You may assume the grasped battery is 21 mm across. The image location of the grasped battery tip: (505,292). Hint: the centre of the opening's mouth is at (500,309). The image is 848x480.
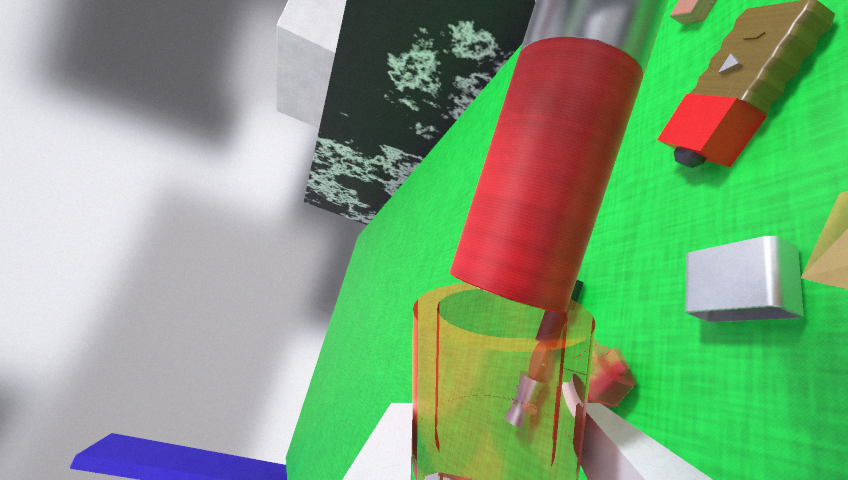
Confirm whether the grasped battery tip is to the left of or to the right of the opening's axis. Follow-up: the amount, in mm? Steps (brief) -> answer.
Tip at (505,292), opening at (500,309)
Gap along the axis ≈ 4.0 mm
Pushed straight in, it lands at (504,313)
Its miss has a component of 3.9 px to the right
Scale that way ≈ 5.62 px/mm
Offset = 3.9 / 5.62 = 0.7 mm
Answer: Right, 0.7 mm
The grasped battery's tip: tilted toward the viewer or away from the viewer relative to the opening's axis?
Toward
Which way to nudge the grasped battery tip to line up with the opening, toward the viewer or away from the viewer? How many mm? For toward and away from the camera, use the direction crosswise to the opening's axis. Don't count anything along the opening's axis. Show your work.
Tip at (505,292), opening at (500,309)
Gap along the axis ≈ 4.0 mm
Pushed straight in, it lands at (504,313)
Its miss has a component of 3.8 px toward the viewer
Scale that way ≈ 2.07 px/mm
Offset = 3.8 / 2.07 = 1.8 mm
Answer: Away, 1.8 mm
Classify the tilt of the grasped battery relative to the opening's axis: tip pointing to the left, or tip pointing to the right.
Left
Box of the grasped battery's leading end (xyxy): [448, 273, 565, 314]
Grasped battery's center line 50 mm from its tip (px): (594,18)
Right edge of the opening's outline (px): (567,315)
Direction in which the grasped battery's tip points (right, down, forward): [-0.30, 0.95, 0.03]
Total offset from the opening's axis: 2.0 mm
